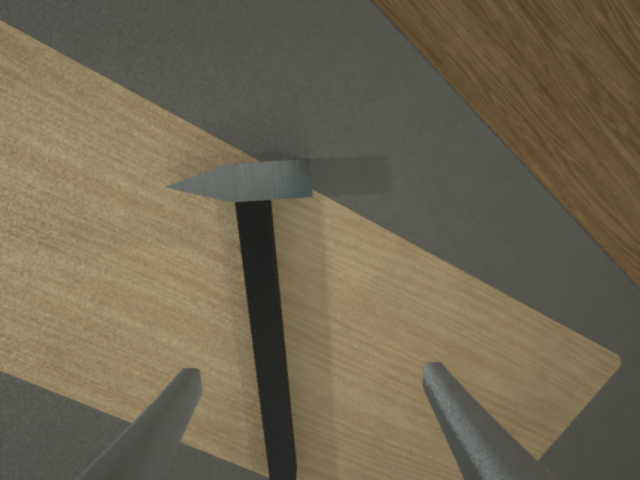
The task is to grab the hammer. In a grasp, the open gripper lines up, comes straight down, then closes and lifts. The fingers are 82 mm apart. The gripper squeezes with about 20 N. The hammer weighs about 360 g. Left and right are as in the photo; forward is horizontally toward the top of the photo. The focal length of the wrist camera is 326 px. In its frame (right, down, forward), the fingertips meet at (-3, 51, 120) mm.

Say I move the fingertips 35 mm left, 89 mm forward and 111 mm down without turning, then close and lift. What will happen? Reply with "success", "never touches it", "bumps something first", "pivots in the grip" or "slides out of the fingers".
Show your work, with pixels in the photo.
Open fingertips: (191, 140) and (322, 138)
Their height above the table: 14 mm
Way in: clear.
Between the pads: nothing. They close 5 mm to the side of it.
Answer: never touches it

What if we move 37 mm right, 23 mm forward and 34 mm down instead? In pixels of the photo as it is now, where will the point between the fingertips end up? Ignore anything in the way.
(394, 283)

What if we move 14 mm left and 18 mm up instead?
(269, 416)

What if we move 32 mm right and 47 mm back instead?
(392, 475)

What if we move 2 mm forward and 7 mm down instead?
(312, 362)
